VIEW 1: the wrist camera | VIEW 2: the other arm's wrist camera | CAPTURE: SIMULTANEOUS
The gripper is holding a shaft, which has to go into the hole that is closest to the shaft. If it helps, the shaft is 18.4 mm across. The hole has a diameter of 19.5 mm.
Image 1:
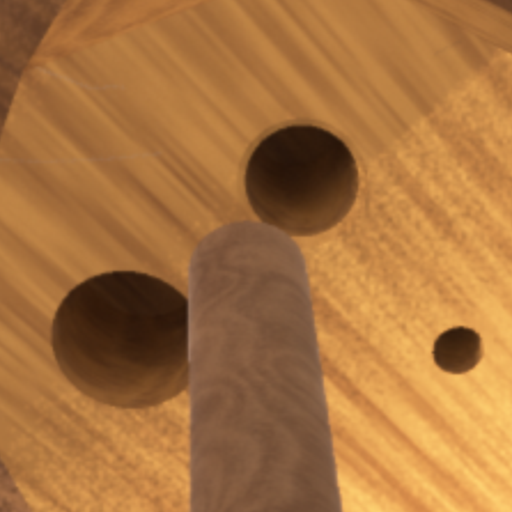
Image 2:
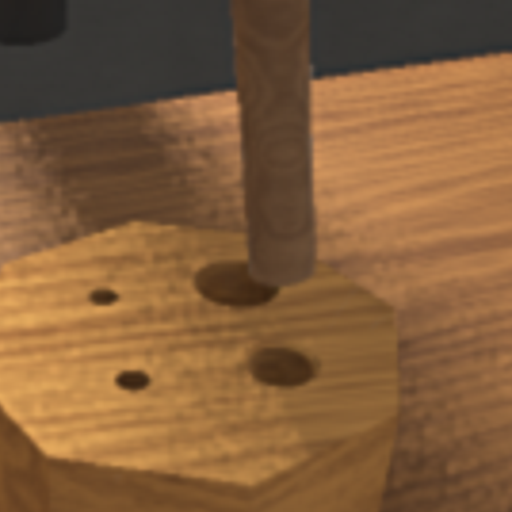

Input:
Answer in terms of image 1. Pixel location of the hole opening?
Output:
(302, 184)
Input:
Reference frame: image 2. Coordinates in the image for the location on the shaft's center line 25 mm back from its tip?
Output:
(278, 187)
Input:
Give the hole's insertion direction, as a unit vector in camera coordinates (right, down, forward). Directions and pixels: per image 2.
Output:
[-0.02, 0.82, 0.57]
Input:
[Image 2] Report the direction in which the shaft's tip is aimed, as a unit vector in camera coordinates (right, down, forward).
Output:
[0.12, 0.84, 0.53]
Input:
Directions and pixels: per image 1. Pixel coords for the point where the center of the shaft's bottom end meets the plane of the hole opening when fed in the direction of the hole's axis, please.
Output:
(247, 221)
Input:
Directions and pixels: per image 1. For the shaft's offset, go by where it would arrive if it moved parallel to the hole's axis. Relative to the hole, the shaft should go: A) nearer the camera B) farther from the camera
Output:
A
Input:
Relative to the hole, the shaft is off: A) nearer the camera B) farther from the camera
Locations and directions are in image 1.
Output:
B
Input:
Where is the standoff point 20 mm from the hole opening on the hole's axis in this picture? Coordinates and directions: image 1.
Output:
(307, 226)
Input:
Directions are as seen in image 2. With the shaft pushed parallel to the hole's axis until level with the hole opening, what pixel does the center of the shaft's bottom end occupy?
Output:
(273, 339)
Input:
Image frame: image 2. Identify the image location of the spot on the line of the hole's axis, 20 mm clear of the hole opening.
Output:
(288, 303)
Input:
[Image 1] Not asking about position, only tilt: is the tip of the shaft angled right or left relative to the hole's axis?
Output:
Left
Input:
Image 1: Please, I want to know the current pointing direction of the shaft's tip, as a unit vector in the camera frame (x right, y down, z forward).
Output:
[-0.11, -0.65, 0.75]
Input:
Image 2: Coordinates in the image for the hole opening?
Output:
(280, 363)
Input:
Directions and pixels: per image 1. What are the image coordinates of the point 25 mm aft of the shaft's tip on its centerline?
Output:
(254, 365)
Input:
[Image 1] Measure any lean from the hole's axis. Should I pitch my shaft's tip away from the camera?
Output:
Yes.
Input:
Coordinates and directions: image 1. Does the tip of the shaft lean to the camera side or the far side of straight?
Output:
It leans to the camera side, by 8°.
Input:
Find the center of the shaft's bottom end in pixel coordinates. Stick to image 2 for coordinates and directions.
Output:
(282, 269)
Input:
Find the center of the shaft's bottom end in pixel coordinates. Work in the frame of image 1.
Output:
(247, 274)
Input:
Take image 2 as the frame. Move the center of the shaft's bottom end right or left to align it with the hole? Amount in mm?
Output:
Right, 2.8 mm
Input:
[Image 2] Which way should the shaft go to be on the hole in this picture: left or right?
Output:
right
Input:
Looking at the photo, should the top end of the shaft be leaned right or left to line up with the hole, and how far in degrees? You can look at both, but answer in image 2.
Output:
Right, 8°
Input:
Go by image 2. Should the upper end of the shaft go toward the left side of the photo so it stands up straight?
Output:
No
